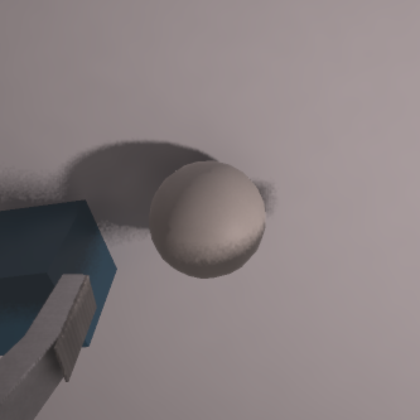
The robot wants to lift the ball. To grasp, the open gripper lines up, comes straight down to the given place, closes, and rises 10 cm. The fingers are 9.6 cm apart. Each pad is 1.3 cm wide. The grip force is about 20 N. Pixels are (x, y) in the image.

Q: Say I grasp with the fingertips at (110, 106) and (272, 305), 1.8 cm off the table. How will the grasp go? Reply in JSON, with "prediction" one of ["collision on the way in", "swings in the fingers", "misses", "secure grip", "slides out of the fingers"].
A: {"prediction": "secure grip"}
